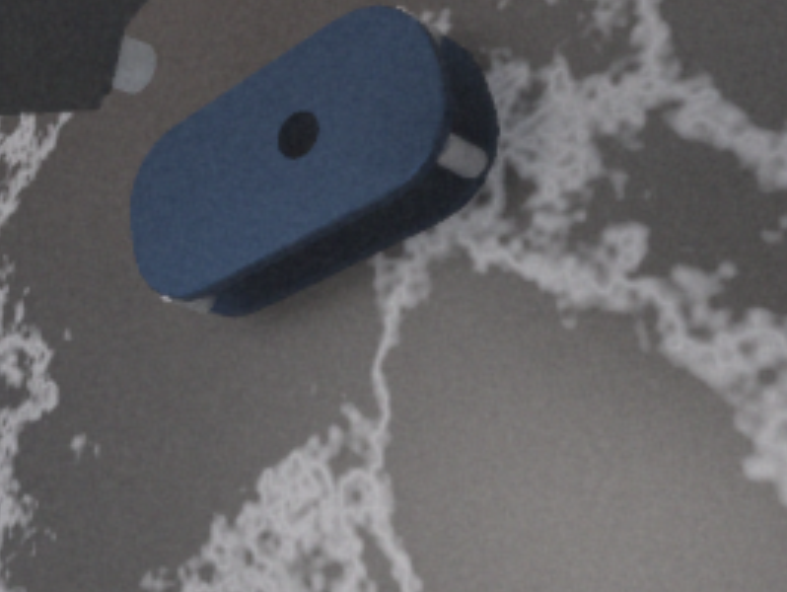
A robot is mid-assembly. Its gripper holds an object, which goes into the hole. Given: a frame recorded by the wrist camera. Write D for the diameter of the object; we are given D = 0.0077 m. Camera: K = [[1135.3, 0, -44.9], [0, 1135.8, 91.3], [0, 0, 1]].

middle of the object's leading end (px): (136, 67)
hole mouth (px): (297, 134)
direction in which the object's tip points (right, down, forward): [0.80, 0.24, 0.55]
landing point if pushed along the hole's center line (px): (308, 149)

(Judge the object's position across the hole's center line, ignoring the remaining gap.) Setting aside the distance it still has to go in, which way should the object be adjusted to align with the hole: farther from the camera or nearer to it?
Farther

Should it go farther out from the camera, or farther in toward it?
Farther out from the camera, 4 mm.
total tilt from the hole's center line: 6 deg
